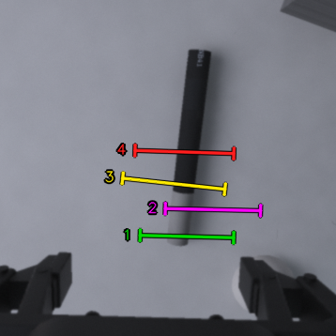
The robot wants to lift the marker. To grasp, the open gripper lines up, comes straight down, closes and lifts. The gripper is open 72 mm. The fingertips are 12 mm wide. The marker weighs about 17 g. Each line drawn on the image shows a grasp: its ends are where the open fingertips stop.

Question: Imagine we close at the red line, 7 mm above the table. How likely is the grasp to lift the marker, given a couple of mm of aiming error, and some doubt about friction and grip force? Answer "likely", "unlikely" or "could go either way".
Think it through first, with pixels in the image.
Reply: Open fingertips: [135, 150] and [233, 153]
Way in: clear.
The fingers overlap it by 9 mm from their tips.
Width at the pads: 16 mm
Once gripped, the pads press on it head-on.
Weight: about 17 g
Center of mass: [188, 151], 0 mm horizontally from the middle of where it's gripped
The pads can hold that.
Answer: likely
